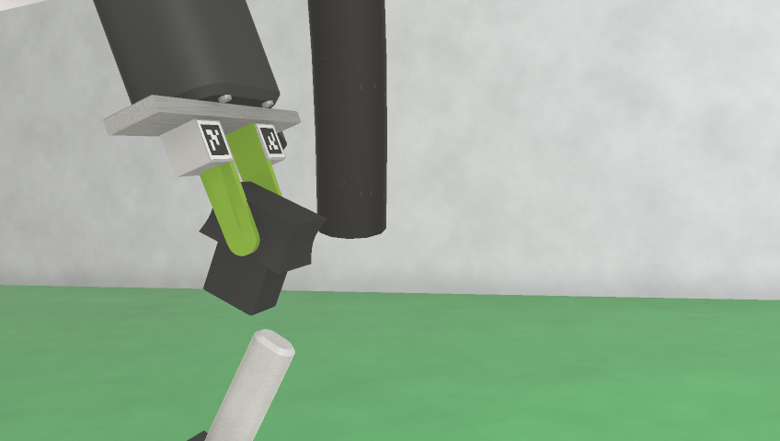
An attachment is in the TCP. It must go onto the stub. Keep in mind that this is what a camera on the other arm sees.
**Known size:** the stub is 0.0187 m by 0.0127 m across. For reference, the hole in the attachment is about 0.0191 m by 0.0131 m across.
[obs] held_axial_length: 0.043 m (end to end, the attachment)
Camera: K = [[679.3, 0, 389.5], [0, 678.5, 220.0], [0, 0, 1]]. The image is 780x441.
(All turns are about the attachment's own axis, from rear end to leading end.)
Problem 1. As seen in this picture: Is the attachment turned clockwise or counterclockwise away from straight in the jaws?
Clockwise
